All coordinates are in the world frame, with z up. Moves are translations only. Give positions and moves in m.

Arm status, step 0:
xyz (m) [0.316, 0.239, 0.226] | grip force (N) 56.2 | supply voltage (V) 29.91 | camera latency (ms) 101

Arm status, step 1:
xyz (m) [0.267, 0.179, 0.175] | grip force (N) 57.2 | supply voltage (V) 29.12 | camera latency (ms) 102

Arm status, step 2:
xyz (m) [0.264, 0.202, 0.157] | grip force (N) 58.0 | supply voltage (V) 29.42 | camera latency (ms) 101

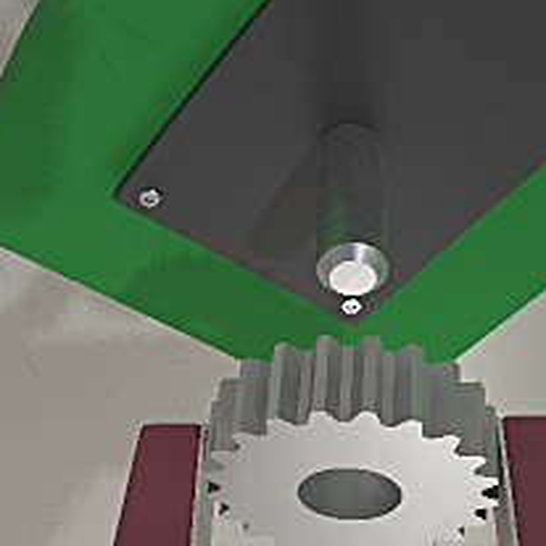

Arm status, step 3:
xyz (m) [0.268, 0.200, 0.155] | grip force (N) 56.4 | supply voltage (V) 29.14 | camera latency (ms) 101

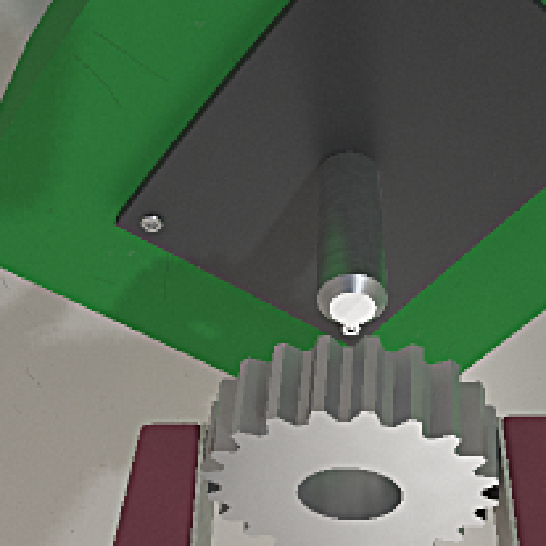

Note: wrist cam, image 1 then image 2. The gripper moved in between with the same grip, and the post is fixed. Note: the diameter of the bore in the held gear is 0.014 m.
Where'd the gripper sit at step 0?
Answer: [0.316, 0.239, 0.226]

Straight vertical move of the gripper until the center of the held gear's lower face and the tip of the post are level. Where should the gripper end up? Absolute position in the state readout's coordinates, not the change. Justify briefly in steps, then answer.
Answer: Now at [0.268, 0.200, 0.155]
Move by [0.000, 0.000, -0.027]
x: 0.268 + 0.000 = 0.268
y: 0.200 + 0.000 = 0.200
z: 0.155 - 0.027 = 0.128
So: [0.268, 0.200, 0.128]
